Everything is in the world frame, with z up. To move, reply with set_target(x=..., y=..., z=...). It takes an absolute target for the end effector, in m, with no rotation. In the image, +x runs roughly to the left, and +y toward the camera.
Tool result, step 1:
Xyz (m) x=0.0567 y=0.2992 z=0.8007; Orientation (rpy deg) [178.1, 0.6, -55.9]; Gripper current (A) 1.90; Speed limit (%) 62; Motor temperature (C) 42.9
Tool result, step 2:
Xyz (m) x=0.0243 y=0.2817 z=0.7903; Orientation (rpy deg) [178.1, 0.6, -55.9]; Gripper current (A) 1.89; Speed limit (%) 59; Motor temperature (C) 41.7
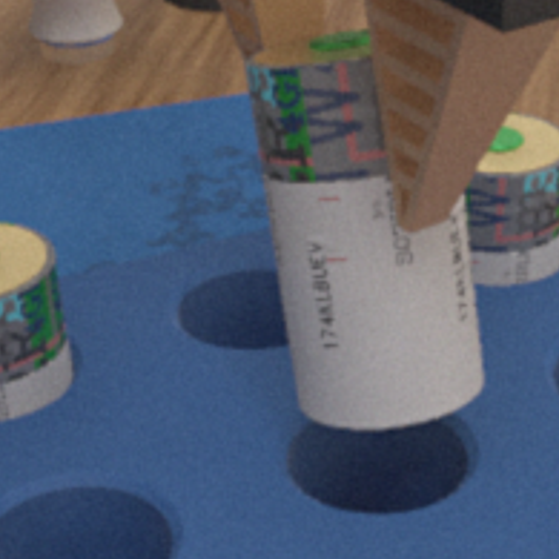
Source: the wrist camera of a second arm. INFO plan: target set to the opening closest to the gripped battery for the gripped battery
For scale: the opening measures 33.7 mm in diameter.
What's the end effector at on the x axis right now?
0.0243 m

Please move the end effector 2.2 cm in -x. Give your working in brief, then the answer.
Now at x=0.0243 y=0.2817 z=0.7903
Move by x=-0.0220 y=0.0000 z=0.0000
x: 0.0243 - 0.0220 = 0.0023
y: 0.2817 + 0.0000 = 0.2817
z: 0.7903 + 0.0000 = 0.7903
Answer: set_target(x=0.0023, y=0.2817, z=0.7903)

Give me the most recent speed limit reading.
59%
